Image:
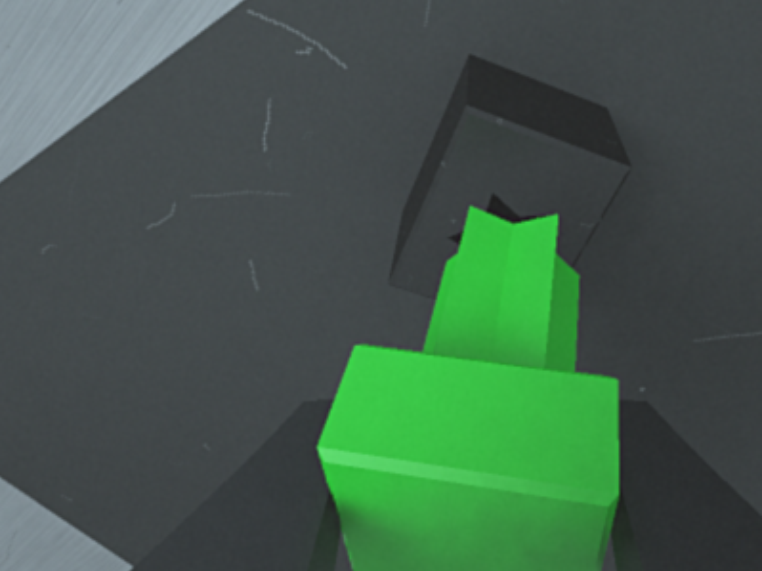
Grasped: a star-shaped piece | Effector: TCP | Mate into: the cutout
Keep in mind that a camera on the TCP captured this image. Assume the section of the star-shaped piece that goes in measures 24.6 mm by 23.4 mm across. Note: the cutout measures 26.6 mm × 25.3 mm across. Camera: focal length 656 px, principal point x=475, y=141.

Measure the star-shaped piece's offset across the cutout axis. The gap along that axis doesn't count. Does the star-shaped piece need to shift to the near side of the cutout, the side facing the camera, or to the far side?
far
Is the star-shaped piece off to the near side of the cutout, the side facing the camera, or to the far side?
near
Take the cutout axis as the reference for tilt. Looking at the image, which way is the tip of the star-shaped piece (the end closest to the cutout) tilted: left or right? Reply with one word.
right
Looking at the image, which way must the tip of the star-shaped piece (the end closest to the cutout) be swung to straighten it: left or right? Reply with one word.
left
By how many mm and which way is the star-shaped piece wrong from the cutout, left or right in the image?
1.2 mm right
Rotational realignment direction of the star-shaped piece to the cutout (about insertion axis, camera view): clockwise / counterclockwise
clockwise
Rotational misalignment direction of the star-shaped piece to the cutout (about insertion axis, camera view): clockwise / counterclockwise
counterclockwise
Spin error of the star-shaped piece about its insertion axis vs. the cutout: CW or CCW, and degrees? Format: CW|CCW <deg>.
CCW 22
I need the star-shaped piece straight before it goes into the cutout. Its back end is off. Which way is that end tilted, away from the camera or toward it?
Away from the camera.
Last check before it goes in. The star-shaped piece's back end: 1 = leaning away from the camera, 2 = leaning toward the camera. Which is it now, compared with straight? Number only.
1
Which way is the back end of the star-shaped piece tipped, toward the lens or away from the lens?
Away from the lens
